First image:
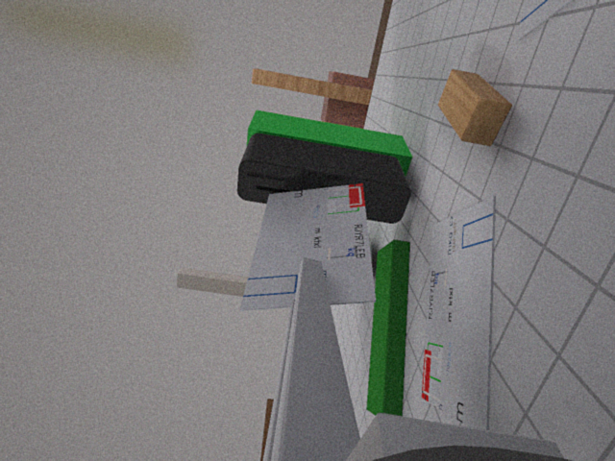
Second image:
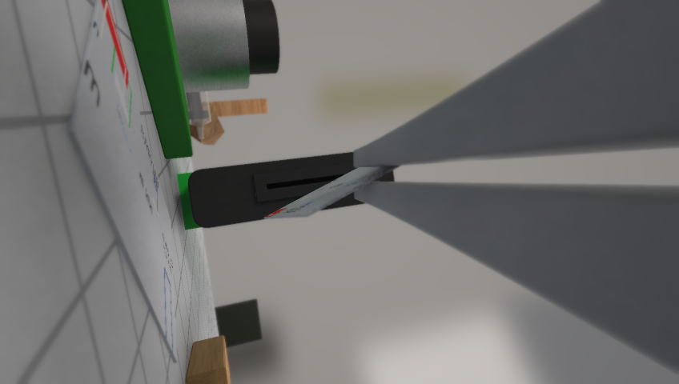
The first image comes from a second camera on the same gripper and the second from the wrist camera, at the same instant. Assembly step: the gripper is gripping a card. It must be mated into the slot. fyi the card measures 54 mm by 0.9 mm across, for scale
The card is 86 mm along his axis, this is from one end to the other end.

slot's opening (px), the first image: (303, 194)
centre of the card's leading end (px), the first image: (315, 189)
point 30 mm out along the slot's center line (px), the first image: (301, 224)
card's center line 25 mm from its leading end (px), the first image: (313, 215)
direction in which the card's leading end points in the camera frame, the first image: [0.06, -0.62, 0.78]
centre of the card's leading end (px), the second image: (314, 191)
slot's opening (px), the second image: (323, 179)
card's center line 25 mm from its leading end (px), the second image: (328, 187)
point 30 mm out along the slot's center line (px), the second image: (341, 176)
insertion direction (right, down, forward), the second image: [-0.29, 0.02, 0.96]
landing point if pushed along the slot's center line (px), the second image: (313, 191)
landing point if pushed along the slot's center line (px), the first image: (315, 188)
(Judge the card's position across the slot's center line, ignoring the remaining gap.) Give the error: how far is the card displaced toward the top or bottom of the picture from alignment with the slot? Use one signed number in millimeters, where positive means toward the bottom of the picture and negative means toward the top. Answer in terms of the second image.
+6.2 mm
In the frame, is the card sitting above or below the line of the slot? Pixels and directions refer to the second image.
Below
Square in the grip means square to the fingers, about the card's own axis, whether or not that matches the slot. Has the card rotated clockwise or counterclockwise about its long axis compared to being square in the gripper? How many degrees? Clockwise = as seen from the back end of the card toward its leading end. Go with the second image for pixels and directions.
25° counterclockwise
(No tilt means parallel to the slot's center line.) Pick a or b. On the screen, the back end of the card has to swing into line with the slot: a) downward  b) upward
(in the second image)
a
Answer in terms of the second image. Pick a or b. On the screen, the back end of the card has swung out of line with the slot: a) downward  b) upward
b
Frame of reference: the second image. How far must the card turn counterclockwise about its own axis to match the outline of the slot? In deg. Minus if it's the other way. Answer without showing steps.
-19
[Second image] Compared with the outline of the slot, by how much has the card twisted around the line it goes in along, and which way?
Anticlockwise, 19°.
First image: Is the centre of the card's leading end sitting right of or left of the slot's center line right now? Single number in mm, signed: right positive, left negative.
6.5
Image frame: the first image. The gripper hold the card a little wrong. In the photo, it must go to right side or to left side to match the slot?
Left side
